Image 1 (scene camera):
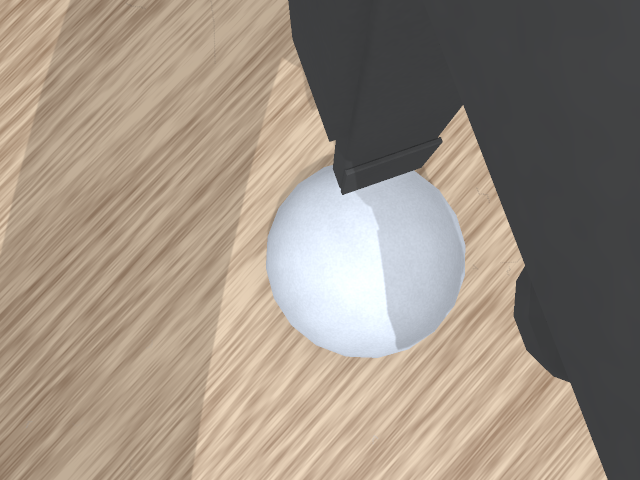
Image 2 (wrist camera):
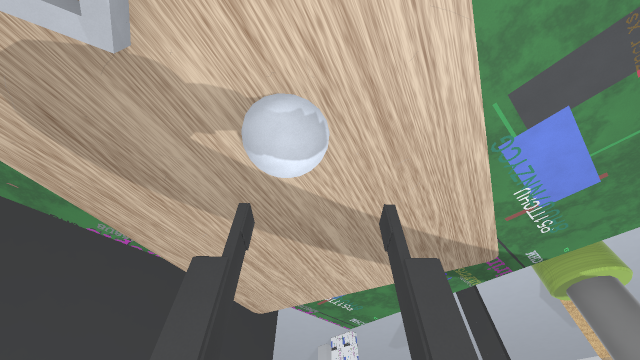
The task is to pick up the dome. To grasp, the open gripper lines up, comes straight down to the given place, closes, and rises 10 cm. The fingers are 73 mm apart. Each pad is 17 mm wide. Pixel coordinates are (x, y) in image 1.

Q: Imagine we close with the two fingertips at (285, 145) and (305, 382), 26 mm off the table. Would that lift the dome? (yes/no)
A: no
